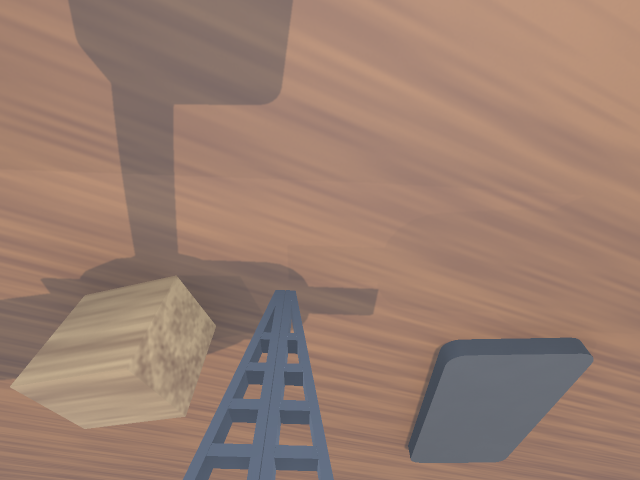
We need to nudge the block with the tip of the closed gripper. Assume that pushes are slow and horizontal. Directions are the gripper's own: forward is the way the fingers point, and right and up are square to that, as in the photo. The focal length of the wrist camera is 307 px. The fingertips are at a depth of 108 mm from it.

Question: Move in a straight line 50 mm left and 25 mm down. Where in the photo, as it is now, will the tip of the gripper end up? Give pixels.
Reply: (161, 335)

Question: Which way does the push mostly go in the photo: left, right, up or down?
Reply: left

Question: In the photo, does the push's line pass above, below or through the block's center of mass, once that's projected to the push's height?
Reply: Through it

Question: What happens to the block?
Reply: It slides along with almost no turn.
